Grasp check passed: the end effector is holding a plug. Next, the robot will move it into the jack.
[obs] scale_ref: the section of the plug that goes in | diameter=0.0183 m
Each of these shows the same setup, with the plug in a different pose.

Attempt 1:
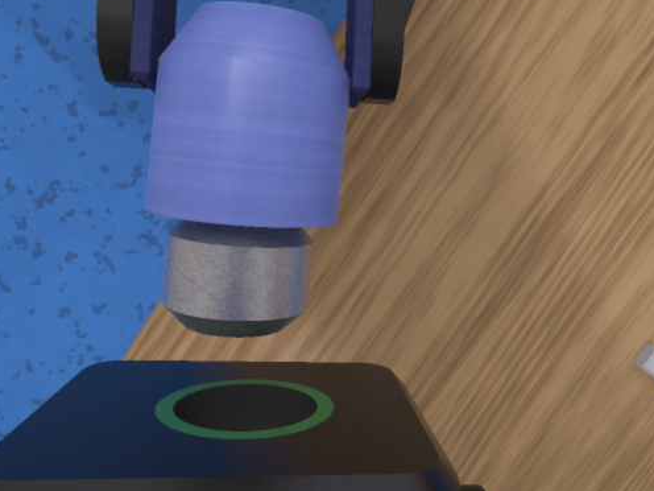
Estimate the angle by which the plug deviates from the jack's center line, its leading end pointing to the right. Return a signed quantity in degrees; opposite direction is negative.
-2
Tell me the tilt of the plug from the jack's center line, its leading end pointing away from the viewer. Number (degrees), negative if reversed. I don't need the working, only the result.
3
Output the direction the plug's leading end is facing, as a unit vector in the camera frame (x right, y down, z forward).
[-0.10, 1.00, 0.02]

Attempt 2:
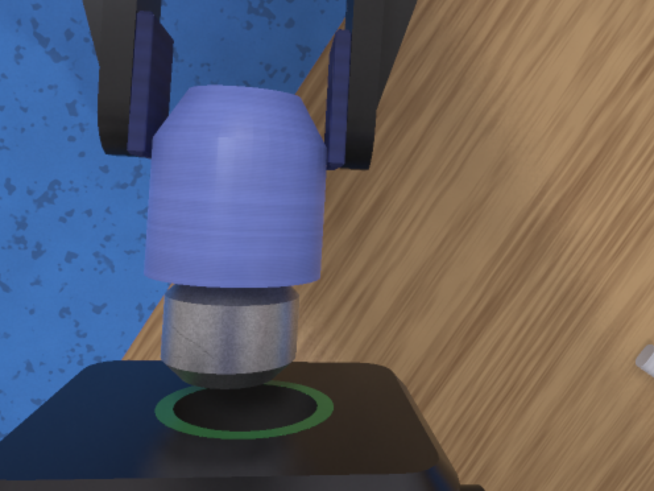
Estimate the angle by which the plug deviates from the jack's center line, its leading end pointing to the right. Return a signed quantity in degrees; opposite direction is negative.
0
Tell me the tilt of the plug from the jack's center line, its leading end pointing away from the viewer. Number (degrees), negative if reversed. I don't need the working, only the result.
0
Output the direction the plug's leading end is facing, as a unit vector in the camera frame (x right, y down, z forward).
[-0.05, 1.00, -0.03]

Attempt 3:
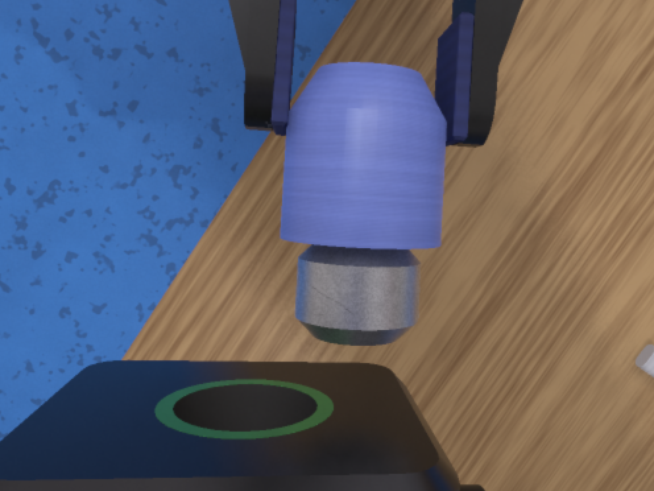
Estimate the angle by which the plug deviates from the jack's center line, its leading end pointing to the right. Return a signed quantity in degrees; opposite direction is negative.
0
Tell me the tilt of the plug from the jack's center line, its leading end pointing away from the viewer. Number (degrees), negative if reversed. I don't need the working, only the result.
0
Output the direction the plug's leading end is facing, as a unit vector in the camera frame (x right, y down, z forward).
[-0.05, 1.00, -0.04]

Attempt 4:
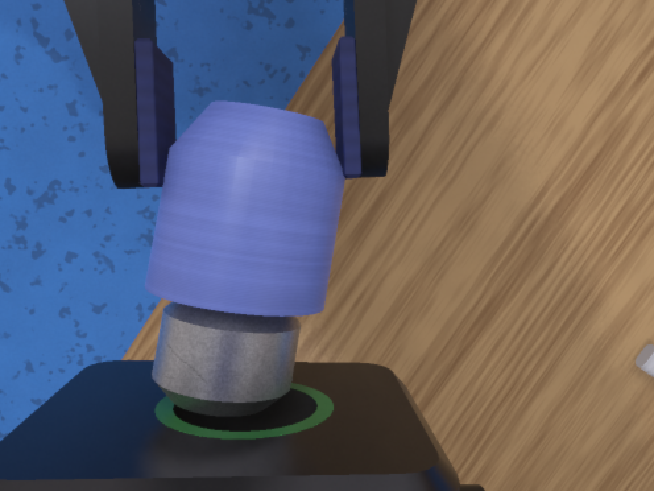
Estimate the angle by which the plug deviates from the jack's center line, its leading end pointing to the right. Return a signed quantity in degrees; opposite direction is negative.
-6
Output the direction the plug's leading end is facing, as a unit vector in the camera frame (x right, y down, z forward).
[-0.16, 0.99, -0.06]

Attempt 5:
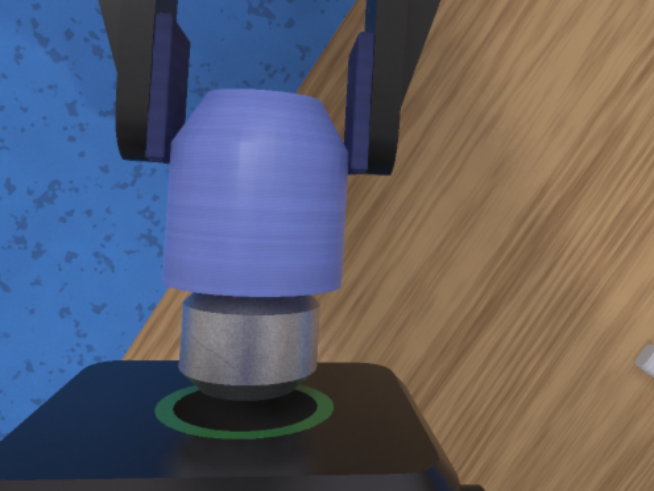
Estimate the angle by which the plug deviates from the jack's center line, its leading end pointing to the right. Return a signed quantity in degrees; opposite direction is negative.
0
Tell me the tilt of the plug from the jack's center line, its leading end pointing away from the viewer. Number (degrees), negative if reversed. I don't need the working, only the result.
0
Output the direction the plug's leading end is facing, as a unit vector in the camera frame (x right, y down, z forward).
[-0.05, 1.00, -0.04]

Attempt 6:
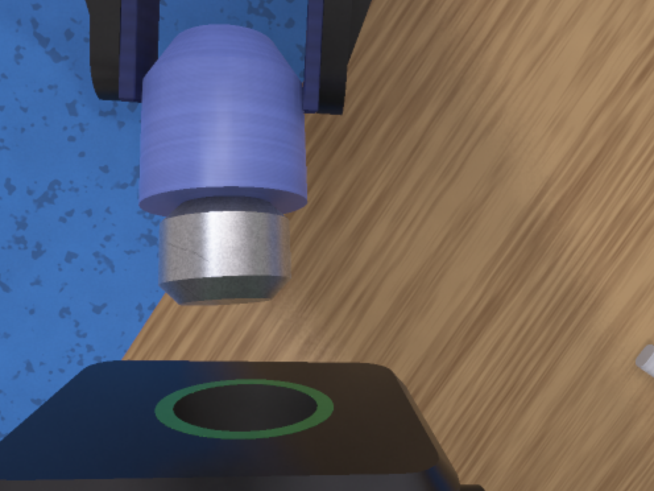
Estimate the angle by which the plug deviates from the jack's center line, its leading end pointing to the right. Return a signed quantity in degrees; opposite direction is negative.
4
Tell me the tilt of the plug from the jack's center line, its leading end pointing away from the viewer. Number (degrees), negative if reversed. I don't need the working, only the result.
-14
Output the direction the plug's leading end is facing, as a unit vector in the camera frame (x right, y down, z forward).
[0.07, 0.97, -0.25]
